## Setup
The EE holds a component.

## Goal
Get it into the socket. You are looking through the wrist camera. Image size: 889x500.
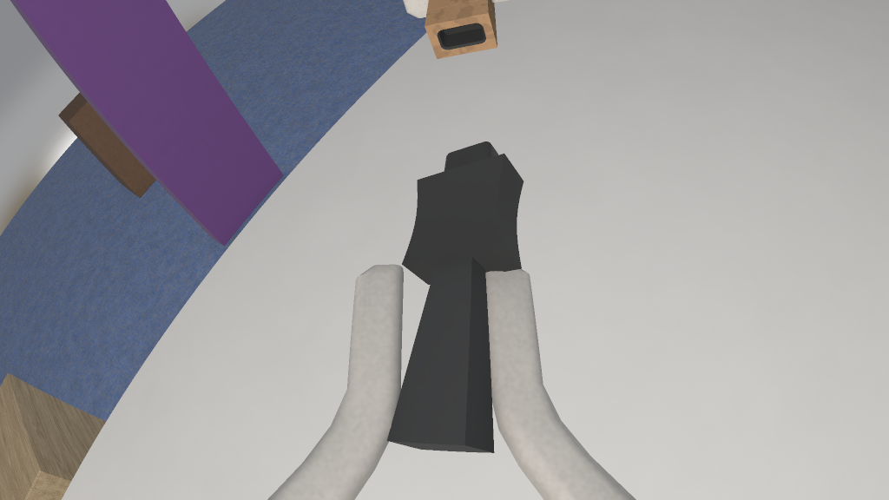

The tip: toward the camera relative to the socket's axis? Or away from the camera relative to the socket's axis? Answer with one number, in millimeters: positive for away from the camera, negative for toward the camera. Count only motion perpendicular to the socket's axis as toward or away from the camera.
3
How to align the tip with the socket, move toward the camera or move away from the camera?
Toward
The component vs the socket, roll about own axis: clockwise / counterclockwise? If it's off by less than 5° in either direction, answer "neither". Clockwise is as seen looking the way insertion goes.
Counterclockwise
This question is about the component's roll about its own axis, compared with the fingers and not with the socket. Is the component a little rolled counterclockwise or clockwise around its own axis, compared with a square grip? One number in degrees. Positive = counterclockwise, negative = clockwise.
31
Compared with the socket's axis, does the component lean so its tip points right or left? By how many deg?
4° right
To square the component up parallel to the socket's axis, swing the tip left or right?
Left
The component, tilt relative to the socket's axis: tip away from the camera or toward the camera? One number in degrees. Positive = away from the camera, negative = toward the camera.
-1
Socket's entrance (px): (461, 36)
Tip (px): (472, 154)
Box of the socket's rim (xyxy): [438, 24, 485, 49]
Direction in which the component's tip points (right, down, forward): [0.11, -0.86, 0.50]
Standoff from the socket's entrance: 30 mm
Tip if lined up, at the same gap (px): (457, 140)
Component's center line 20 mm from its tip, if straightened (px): (470, 262)
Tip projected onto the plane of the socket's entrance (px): (473, 49)
